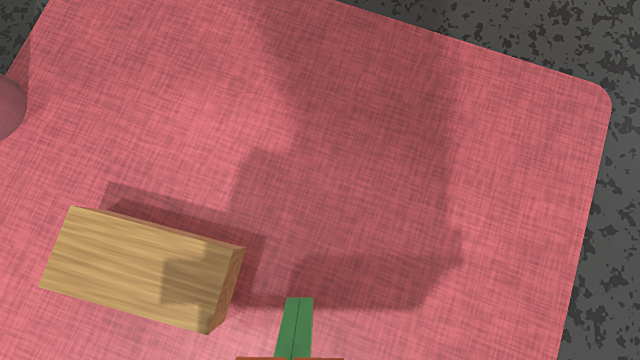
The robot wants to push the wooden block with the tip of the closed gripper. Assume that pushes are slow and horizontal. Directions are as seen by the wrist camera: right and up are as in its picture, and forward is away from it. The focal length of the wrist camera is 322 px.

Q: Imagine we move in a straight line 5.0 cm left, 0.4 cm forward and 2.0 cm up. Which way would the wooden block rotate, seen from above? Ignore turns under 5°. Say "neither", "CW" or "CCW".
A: CCW

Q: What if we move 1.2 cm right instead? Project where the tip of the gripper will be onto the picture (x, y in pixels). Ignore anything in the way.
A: (325, 308)
